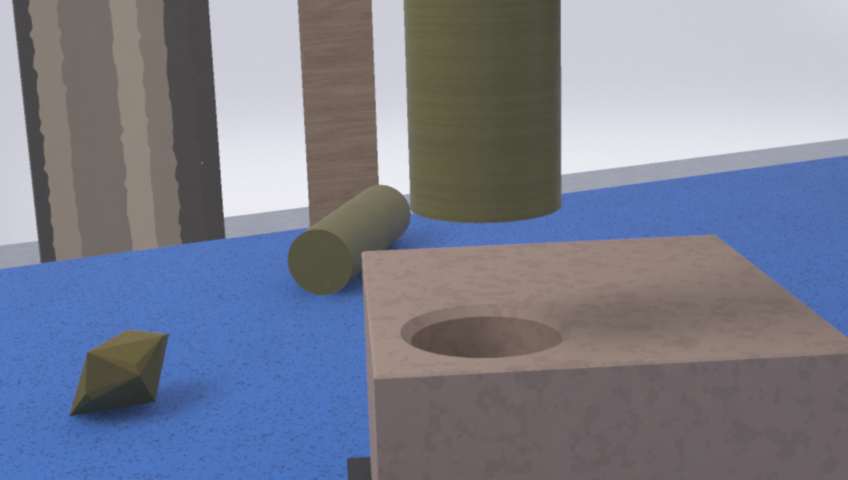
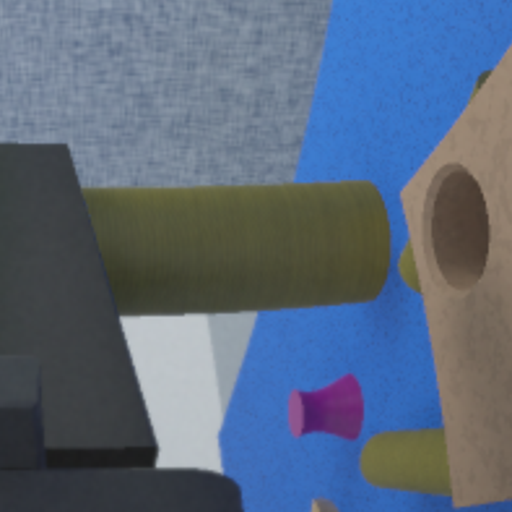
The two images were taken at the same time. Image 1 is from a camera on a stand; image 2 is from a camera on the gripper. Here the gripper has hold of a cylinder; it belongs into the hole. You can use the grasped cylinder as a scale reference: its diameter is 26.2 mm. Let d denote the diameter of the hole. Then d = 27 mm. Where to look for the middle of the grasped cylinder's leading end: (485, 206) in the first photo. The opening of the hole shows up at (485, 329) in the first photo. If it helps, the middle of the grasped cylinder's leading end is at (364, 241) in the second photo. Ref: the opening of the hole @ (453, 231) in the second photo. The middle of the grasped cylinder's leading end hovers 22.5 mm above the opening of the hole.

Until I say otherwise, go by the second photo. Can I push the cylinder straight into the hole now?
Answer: Yes. It's lined up and straight, so slide it straight in.
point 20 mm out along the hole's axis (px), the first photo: (483, 220)
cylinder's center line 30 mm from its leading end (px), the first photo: (482, 31)
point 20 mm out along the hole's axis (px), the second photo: (375, 238)
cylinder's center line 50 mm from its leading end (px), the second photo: (132, 252)
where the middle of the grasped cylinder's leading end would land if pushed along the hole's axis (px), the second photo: (453, 232)
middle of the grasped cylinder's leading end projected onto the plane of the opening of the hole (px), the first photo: (487, 329)
